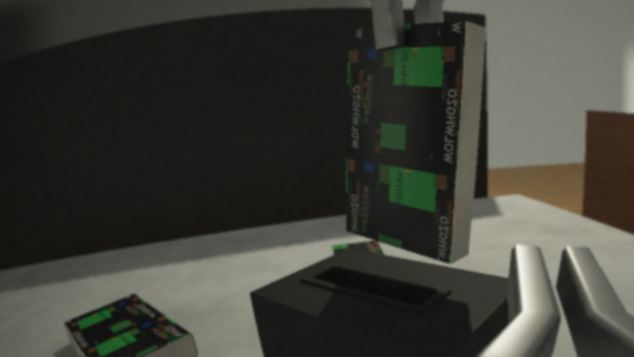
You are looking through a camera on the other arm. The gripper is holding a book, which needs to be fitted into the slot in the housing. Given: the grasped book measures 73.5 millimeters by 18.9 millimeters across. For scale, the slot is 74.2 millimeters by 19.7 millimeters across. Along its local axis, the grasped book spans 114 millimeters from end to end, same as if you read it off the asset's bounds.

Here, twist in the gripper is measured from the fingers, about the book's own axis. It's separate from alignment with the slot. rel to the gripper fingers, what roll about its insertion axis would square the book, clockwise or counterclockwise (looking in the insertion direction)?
clockwise
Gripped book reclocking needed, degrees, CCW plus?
-6°
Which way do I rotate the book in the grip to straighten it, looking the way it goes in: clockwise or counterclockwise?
clockwise
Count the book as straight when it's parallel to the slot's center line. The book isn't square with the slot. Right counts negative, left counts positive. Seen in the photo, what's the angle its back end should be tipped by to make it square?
4°
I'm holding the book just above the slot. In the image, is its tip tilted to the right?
No
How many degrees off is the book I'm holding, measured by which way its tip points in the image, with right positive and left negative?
-4°
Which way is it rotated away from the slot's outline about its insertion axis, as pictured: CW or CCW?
CW
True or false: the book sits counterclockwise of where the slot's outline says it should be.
False.
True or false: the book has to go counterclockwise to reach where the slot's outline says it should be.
True.
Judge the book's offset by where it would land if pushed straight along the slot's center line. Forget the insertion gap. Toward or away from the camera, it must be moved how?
Toward the camera
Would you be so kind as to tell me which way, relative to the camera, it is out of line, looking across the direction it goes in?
Away from the camera
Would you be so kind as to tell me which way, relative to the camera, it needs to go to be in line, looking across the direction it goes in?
Toward the camera
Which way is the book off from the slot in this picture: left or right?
right
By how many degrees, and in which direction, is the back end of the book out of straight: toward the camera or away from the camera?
3°, toward the camera
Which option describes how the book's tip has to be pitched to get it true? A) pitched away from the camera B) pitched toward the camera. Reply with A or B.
B
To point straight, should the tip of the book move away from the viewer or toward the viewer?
toward
